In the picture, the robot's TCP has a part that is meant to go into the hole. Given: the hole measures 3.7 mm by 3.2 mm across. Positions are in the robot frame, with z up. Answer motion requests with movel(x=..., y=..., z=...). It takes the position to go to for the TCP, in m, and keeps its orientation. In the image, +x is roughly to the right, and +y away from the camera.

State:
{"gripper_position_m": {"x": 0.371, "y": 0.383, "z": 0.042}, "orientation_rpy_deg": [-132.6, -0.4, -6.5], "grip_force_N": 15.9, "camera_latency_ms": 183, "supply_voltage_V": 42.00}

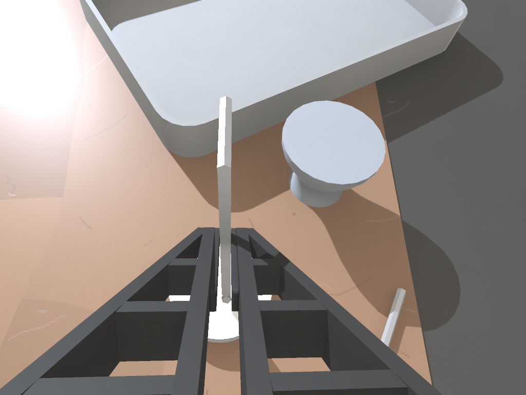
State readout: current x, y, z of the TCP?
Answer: {"x": 0.371, "y": 0.383, "z": 0.042}
